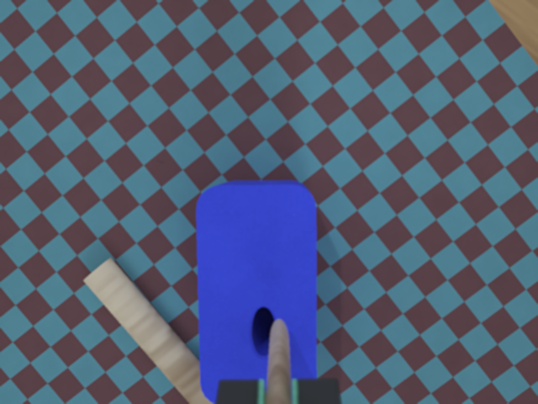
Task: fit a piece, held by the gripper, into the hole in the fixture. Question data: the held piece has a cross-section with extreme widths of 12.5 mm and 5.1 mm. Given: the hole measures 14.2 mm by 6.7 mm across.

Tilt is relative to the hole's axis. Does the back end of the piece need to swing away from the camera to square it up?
Yes
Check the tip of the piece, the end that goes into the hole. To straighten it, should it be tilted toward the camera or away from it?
Toward the camera
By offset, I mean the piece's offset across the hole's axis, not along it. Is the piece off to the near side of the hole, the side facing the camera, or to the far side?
near
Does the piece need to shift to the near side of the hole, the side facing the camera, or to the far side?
far
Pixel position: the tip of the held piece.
(279, 342)
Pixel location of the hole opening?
(263, 332)
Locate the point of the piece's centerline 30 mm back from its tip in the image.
(279, 391)
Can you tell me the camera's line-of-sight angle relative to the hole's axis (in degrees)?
19°
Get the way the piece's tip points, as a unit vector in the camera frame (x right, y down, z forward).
[0.00, -0.05, 1.00]
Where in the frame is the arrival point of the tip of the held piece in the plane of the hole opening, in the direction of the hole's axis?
(280, 331)
